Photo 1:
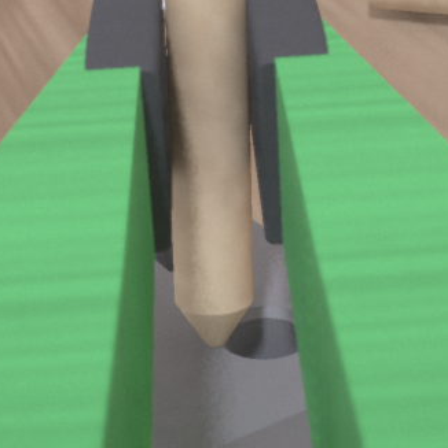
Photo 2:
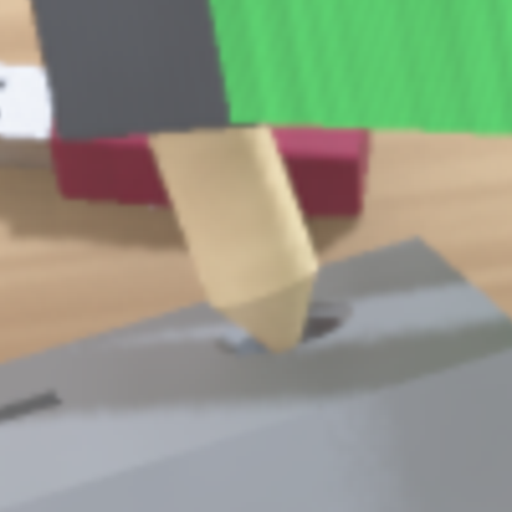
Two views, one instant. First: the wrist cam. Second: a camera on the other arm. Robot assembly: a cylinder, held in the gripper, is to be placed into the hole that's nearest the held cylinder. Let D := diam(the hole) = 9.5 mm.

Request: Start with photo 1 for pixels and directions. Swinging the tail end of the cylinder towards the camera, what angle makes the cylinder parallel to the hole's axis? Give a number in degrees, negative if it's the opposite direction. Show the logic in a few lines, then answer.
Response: Leading end at [215, 342]
30 mm back along its center line: [208, 88]
If it were straight, that would be at [204, 97]
The difference has a component of 9.4 px further from the camera
At about 3.21 px/mm, that's 9.4 / 3.21 = 2.9 mm
Its tail end leans asin(2.9 / 30) = 6° that way, so its leading end points nearer to the camera
Answer: 6

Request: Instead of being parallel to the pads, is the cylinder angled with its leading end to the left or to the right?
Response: left

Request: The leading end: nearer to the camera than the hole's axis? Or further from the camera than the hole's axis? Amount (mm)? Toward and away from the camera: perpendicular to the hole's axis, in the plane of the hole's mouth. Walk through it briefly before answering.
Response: Photo 1: leading end at [215, 342], hole at [265, 331]
Photo 2: leading end at [286, 346], hole at [285, 327]
Let g be the gap along the axis, d the offset away from photo 1's camera, and s the offset to the right in photo 1
s ≈ -5.8 mm
In photo 1 it looks -1.0 mm out along the axis: 0.85 g + 0.52 d + 0.01 s = -1.0
In photo 2 it looks -0.3 mm across the axis (right is positive): -0.91 d + 0.41 s = -0.3
Solving: g = 0.3 mm, d = -2.3 mm
Answer: 2.3 mm nearer

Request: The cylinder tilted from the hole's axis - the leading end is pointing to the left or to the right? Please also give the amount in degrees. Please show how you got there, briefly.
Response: Leading end at [215, 342]
30 mm back along its center line: [208, 88]
If it were straight, that would be at [204, 97]
The difference has a component of 4.3 px to the right
At about 9.12 px/mm, that's 4.3 / 9.12 = 0.5 mm
Its tail end leans asin(0.5 / 30) = 1° that way, so its leading end points to the left
Answer: 1° left
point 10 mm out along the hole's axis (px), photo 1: [262, 253]
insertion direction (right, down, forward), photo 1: [0.03, 0.97, 0.25]
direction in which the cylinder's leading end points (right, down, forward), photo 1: [0.02, 0.99, 0.15]
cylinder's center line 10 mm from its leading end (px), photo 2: [243, 229]
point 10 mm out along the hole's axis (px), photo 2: [253, 210]
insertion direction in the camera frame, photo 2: [0.25, 0.95, 0.20]
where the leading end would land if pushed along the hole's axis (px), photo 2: [287, 350]
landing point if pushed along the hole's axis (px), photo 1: [215, 344]
